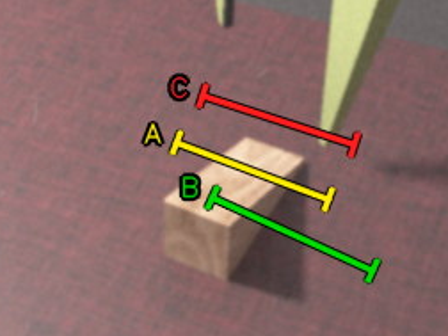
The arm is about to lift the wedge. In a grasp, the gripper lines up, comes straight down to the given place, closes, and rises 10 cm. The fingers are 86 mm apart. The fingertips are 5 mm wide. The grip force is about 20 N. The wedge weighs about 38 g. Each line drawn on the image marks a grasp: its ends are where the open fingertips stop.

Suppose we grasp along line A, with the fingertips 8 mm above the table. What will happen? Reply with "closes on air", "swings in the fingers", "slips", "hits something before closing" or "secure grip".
secure grip
